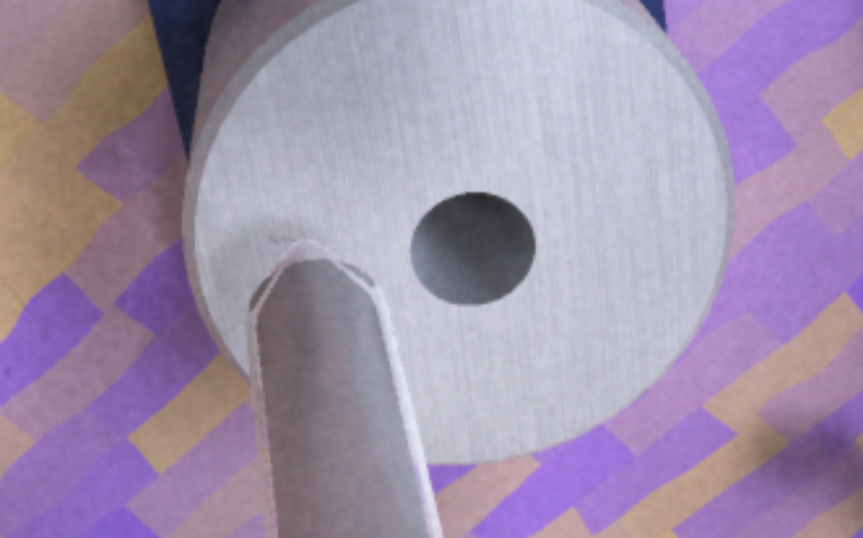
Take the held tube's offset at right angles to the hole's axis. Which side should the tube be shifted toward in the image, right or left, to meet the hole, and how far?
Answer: Right, 17 mm
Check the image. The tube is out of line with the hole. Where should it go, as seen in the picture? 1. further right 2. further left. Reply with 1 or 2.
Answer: 1
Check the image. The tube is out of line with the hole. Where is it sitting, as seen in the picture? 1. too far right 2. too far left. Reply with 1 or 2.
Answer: 2
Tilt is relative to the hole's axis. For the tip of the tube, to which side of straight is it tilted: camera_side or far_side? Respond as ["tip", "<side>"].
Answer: ["tip", "camera_side"]
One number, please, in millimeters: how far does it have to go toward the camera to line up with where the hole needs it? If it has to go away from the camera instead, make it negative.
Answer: -11 mm
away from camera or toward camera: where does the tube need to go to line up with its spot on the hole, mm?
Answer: away from camera, 11 mm
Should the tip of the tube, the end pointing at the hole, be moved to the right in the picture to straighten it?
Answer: Yes
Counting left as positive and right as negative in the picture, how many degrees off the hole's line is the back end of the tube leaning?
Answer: -4°
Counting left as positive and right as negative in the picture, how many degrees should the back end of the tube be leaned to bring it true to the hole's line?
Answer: 4°
